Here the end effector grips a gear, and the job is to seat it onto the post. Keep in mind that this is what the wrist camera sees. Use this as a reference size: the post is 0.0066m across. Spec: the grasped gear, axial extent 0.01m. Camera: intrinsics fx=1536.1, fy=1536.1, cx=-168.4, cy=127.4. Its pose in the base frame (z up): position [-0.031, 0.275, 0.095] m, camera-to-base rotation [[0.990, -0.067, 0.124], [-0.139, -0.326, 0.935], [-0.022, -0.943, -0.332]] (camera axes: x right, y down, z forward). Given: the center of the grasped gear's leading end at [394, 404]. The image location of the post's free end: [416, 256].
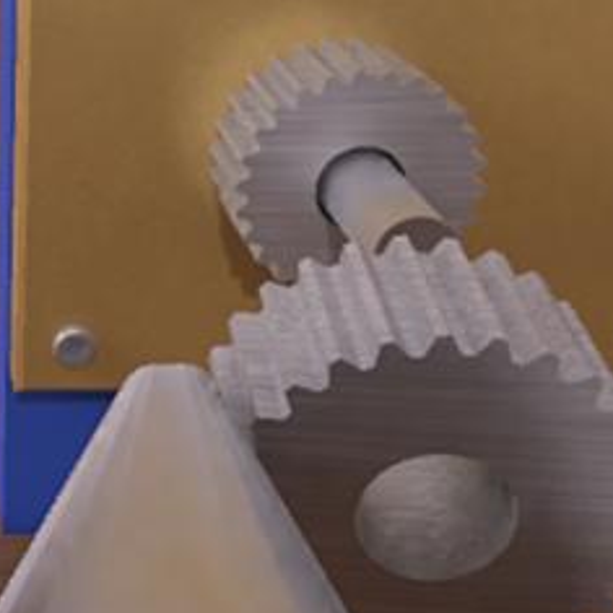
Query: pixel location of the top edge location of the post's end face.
[421, 216]

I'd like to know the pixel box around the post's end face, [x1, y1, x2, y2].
[373, 217, 459, 294]

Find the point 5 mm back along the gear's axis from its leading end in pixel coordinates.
[414, 458]

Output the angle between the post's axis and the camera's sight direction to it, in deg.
31

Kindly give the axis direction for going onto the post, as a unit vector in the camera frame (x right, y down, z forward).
[0.02, -0.33, 0.94]

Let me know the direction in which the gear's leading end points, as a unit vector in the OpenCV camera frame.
[0.13, -0.41, 0.90]

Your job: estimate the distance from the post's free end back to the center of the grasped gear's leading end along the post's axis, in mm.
33

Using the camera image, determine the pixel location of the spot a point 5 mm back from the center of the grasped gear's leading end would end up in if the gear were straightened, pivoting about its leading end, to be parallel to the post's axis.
[425, 452]

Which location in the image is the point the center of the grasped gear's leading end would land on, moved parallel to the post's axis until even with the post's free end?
[253, 188]

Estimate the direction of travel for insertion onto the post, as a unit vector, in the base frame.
[0.16, 0.99, 0.00]

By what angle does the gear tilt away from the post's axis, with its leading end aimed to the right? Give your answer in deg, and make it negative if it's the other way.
6

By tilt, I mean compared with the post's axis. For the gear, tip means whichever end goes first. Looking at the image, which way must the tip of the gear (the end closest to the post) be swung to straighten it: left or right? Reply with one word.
left

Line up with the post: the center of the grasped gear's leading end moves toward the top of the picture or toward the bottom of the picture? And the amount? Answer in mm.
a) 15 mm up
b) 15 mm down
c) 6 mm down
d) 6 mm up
c

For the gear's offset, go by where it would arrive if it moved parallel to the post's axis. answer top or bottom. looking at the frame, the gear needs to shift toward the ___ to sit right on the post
bottom

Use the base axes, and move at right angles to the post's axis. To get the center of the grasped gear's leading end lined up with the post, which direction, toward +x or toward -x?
+x

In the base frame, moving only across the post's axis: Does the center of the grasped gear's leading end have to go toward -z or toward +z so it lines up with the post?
-z

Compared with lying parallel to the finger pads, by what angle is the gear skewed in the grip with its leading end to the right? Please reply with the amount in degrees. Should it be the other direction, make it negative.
7

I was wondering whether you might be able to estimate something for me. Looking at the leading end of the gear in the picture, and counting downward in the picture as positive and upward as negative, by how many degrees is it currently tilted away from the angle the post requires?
-5°

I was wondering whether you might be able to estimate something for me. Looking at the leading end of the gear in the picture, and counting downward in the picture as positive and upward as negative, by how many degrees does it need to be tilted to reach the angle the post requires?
+5°

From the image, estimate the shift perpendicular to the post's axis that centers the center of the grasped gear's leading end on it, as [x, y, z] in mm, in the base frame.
[12.7, -2.0, -5.8]

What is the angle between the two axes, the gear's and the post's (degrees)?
8
